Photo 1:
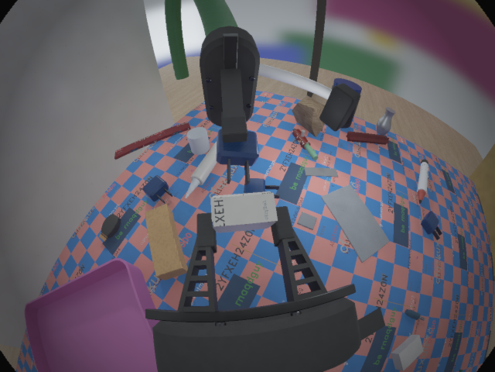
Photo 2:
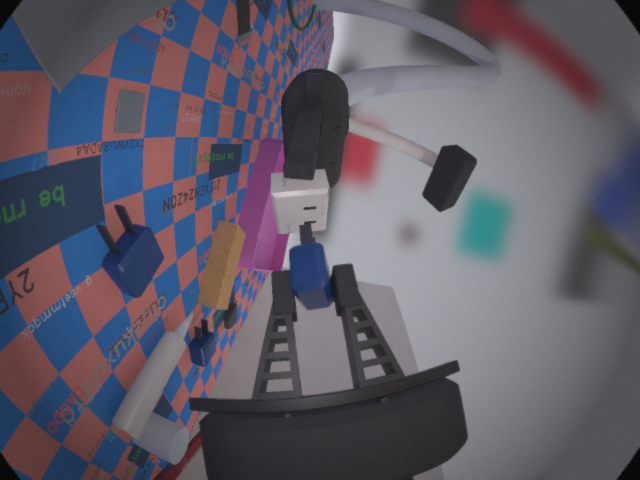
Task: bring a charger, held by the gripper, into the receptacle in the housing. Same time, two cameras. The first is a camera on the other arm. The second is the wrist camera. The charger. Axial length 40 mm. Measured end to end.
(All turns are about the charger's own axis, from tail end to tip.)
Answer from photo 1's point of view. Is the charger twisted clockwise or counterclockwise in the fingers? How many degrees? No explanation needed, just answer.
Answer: clockwise, 11.0°
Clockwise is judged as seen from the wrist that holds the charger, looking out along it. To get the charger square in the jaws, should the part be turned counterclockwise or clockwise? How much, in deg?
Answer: clockwise, 11.0°
